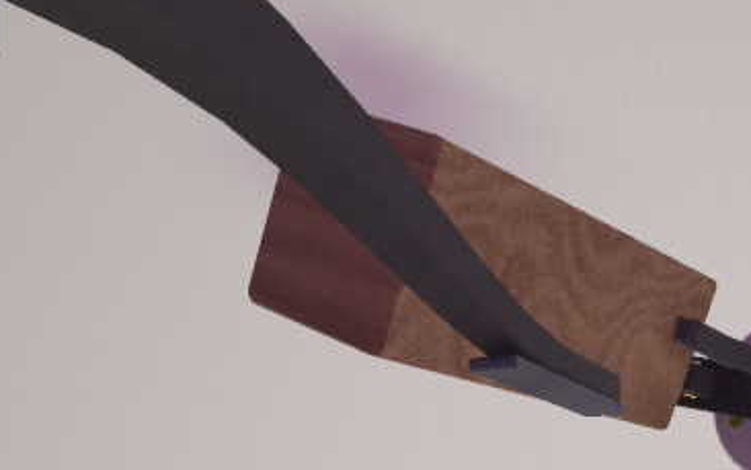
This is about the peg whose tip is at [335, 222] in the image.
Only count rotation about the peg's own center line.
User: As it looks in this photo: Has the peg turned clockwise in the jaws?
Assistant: Yes
